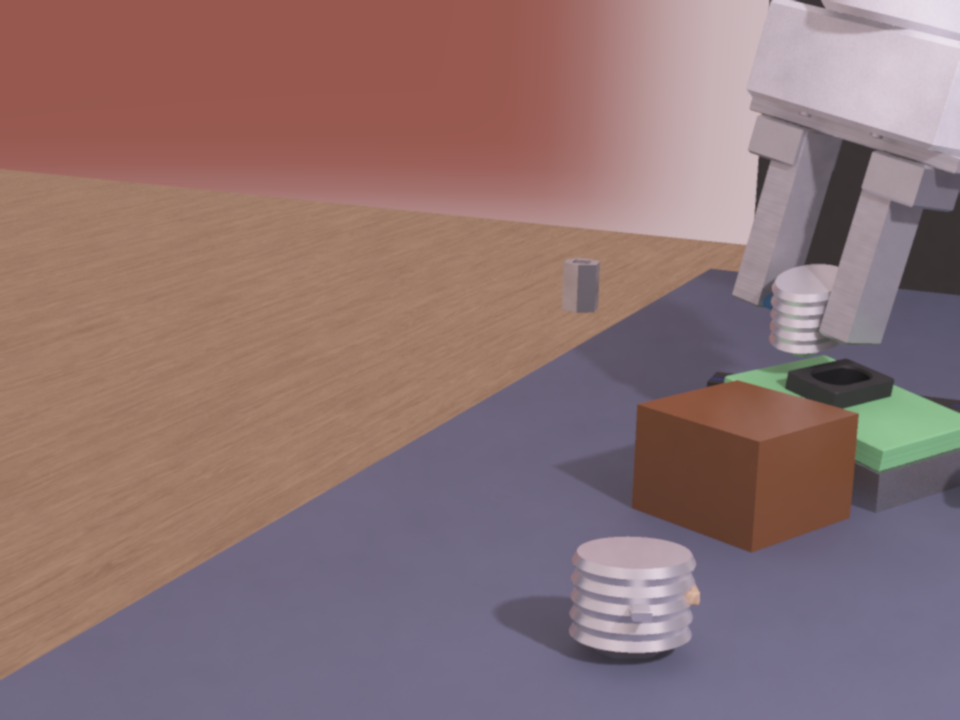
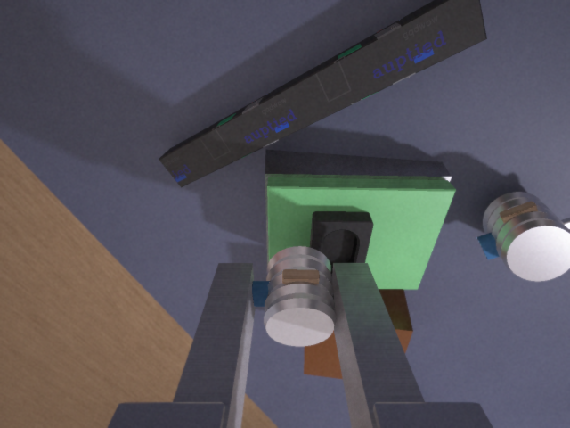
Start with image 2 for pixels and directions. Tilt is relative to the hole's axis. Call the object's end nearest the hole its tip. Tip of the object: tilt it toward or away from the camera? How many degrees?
Away, 10°

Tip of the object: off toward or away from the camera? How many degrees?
Toward, 10°

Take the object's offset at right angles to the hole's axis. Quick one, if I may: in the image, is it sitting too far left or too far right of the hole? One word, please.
left

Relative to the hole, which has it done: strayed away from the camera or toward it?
toward

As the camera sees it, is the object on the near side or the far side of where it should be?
the near side

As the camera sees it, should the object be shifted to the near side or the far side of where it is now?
the far side

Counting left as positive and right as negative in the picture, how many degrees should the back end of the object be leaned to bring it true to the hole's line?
-2°

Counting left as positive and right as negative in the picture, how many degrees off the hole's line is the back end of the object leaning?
2°
